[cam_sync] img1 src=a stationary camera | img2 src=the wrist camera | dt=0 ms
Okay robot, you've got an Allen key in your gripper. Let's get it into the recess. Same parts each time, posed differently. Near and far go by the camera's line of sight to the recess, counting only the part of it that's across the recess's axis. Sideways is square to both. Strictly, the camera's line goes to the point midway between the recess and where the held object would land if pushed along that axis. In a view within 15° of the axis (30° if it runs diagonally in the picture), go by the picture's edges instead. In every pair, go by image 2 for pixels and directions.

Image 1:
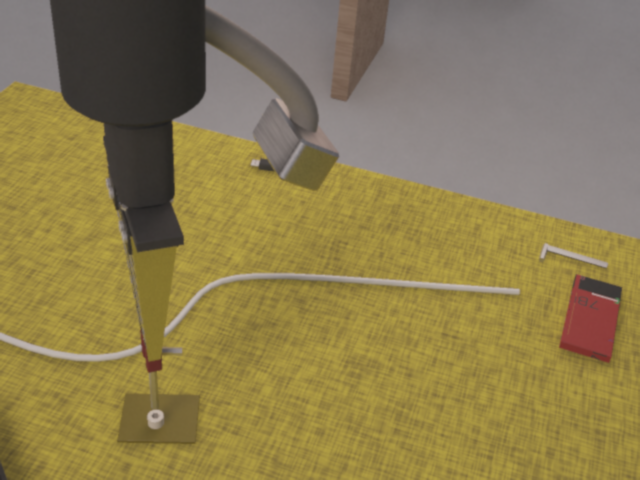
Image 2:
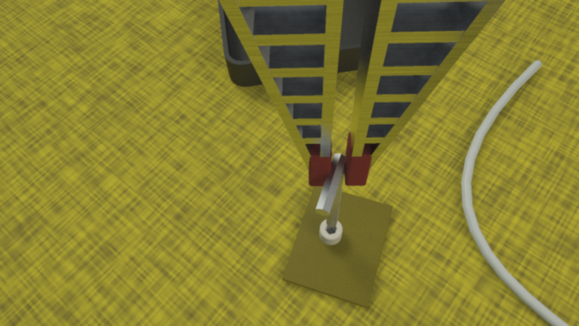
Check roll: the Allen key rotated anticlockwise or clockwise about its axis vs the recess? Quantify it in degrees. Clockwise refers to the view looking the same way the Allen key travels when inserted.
0°
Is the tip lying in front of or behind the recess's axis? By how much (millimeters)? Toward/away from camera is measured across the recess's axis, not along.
0 mm

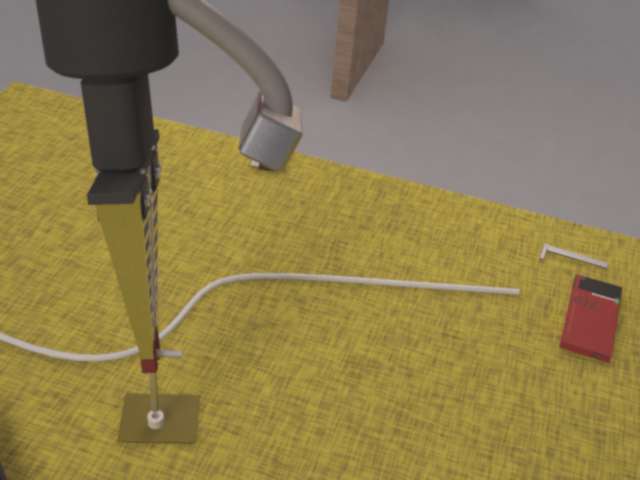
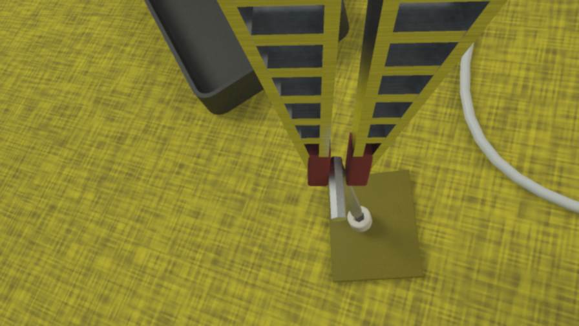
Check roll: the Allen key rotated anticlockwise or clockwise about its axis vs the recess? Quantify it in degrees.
0°

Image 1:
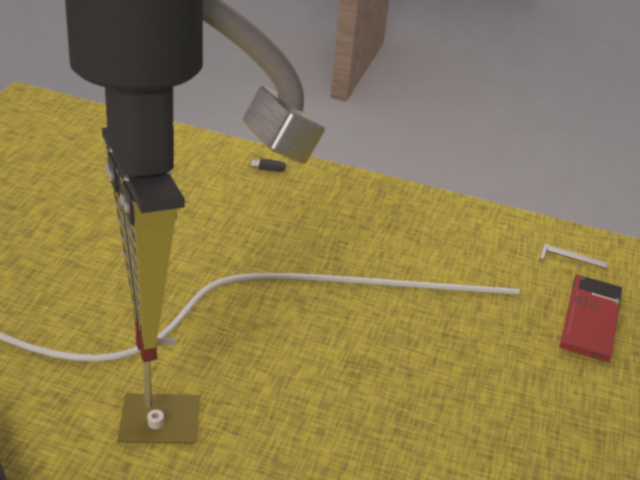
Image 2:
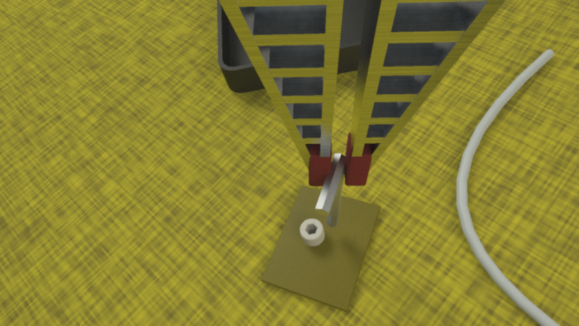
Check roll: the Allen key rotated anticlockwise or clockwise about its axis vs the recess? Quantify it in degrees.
Anticlockwise, 2°
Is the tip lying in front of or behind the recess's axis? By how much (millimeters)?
0 mm

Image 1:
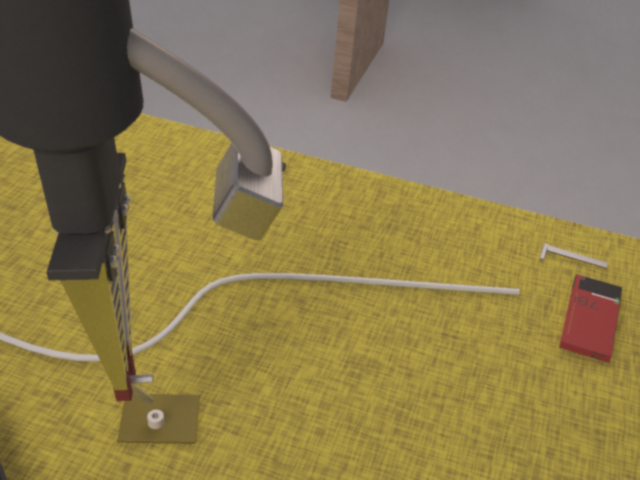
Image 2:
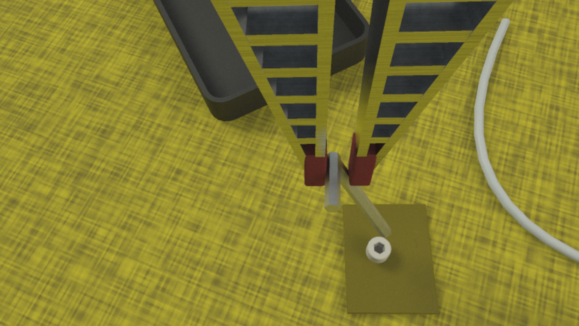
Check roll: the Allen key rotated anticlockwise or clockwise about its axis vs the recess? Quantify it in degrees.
0°
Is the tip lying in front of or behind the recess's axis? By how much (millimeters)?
Behind, 3 mm

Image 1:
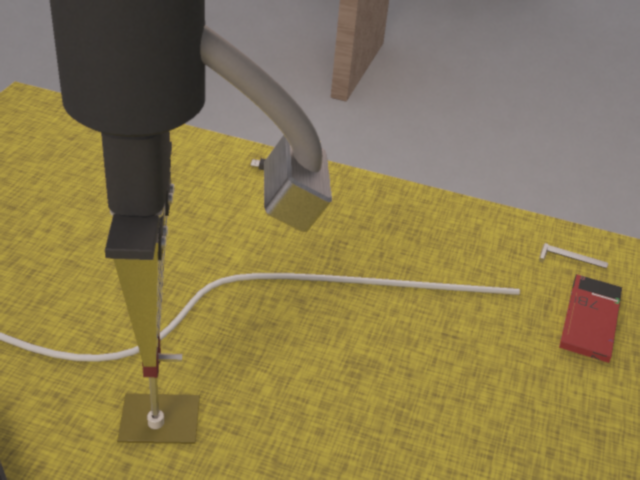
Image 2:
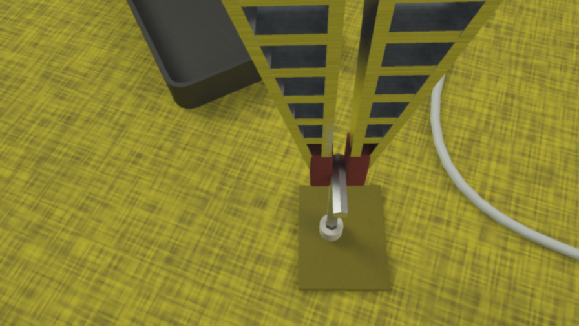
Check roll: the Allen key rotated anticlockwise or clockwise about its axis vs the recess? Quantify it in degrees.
0°
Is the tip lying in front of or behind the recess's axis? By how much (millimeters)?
0 mm
